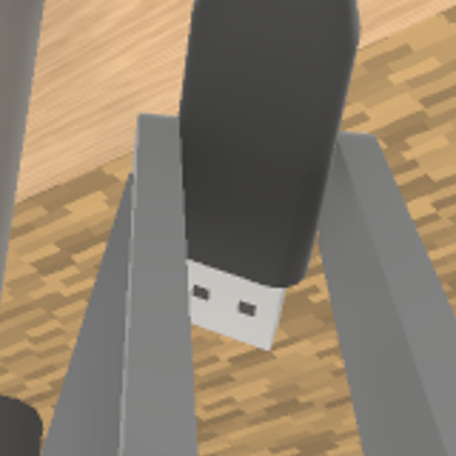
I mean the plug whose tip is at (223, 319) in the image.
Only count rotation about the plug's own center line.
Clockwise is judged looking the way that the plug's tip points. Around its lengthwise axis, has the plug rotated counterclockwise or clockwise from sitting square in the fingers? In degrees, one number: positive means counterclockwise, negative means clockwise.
-18
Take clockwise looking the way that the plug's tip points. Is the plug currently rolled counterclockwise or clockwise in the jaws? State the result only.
Clockwise
